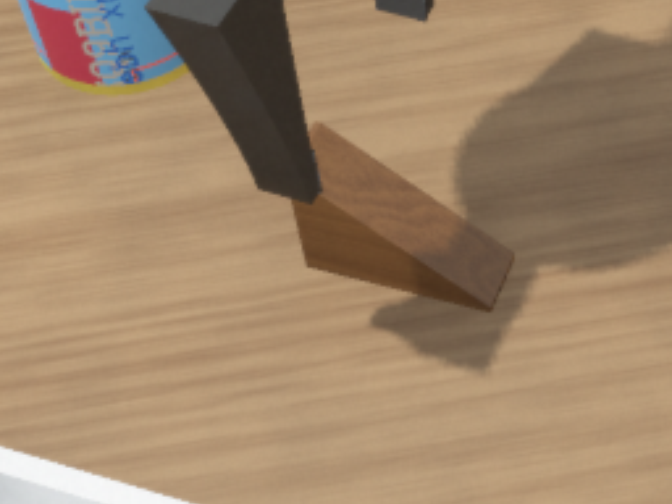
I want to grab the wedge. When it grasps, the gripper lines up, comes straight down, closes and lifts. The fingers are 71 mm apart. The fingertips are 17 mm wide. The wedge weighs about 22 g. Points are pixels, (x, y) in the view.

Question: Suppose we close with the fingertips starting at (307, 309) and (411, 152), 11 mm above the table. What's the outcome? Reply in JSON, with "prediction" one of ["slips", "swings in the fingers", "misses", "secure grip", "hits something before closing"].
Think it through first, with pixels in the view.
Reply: Way in: clear.
The fingers overlap it by 31 mm from their tips.
Width at the pads: 24 mm
Once gripped, the pads press on it head-on.
Weight: about 22 g
Center of mass: (378, 225), 7 mm horizontally from the middle of where it's gripped
The pads can hold that.
Answer: {"prediction": "secure grip"}
